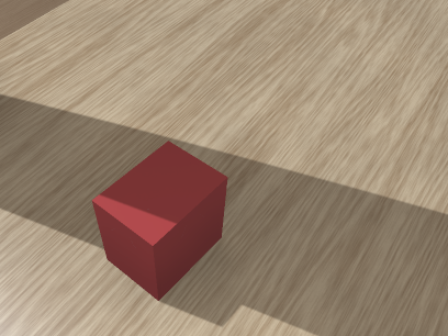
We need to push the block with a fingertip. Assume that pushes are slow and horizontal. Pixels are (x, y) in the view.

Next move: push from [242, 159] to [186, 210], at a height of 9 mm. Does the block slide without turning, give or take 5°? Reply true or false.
true
